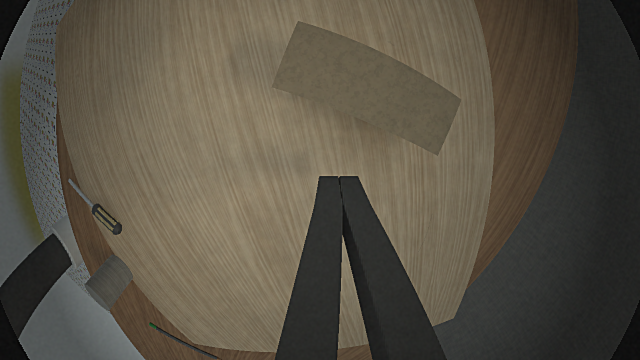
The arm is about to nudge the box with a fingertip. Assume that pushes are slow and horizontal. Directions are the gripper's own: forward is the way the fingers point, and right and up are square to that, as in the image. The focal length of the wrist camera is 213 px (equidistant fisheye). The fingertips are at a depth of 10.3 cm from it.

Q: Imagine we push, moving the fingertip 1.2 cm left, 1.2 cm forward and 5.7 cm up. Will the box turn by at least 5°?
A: Yes.

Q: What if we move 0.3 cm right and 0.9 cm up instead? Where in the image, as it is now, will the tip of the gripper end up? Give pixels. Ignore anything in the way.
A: (345, 173)

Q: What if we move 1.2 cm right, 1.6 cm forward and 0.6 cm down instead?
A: (355, 180)
